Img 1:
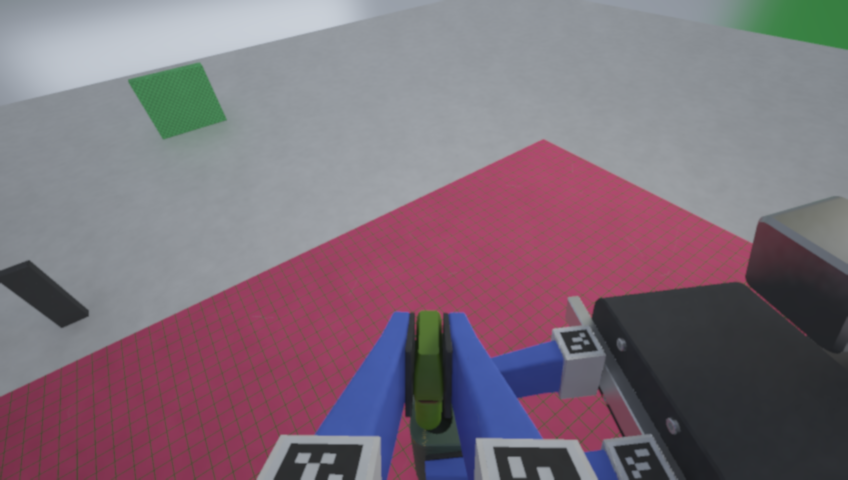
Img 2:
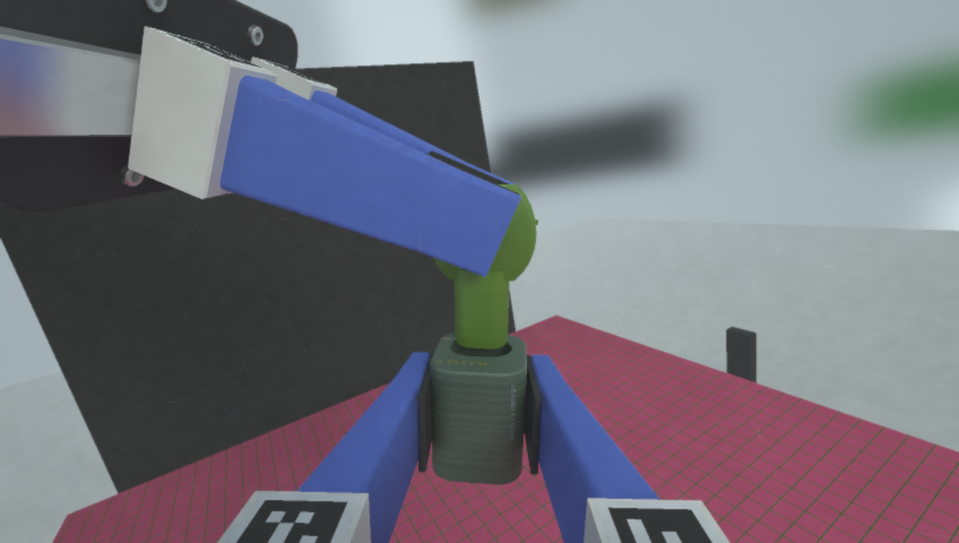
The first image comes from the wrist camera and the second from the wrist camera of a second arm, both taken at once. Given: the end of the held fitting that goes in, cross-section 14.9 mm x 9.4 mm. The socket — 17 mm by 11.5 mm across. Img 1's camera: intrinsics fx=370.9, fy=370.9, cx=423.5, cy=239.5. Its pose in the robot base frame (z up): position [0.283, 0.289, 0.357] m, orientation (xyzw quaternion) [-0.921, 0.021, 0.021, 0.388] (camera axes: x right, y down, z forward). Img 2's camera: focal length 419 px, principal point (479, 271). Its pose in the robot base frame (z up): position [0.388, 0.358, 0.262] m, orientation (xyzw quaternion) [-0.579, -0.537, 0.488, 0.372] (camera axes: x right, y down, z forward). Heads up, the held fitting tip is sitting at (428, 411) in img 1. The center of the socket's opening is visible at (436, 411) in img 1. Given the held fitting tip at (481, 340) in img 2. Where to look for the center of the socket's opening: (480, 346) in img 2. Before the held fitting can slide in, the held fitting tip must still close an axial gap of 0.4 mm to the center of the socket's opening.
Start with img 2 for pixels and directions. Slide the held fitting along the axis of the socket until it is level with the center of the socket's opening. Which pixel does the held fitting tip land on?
(481, 342)
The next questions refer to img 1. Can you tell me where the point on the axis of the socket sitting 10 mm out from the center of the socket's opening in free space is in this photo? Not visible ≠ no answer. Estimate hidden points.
(435, 395)
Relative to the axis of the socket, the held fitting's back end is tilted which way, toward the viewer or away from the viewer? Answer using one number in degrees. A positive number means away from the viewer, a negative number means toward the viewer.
0
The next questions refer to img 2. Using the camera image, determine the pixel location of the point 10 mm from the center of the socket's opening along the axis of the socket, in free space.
(481, 313)
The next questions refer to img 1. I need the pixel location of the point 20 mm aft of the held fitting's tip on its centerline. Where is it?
(428, 378)
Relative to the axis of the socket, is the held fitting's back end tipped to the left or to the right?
right
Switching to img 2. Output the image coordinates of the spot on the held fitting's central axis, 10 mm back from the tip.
(481, 308)
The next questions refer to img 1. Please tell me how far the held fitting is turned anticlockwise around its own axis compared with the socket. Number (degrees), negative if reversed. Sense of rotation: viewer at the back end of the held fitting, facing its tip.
0
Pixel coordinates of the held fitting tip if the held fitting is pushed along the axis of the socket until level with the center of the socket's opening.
(428, 411)
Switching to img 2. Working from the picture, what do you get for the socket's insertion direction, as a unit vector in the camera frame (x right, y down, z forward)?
[-0.01, 0.97, 0.26]
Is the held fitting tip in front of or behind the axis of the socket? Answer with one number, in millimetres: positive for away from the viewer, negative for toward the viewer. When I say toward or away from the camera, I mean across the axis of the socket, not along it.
3
